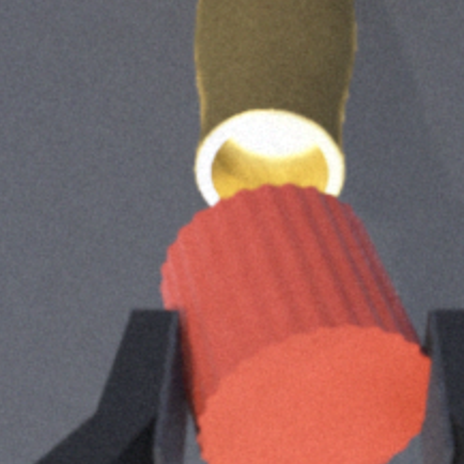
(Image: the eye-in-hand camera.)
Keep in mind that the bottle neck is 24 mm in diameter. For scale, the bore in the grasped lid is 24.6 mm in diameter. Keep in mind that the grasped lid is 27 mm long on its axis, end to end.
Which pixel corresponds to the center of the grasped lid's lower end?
[267, 270]

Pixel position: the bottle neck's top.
[269, 175]

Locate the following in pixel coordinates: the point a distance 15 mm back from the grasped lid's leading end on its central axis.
[293, 345]

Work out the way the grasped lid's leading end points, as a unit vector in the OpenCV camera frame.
[-0.25, -0.65, 0.72]

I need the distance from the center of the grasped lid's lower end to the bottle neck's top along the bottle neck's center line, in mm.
29.7

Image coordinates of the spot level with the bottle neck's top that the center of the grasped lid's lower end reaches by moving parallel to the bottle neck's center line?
[271, 146]

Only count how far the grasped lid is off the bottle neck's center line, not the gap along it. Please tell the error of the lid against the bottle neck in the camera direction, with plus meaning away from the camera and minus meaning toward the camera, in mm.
-5.6 mm

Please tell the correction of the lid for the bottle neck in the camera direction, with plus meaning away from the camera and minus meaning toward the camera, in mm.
+5.6 mm

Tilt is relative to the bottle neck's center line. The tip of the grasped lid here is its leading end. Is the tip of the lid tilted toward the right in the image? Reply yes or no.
no

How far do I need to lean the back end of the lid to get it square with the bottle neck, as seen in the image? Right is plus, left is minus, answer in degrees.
-14.6°

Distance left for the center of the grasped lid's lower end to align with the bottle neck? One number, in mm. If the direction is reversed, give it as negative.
0.2
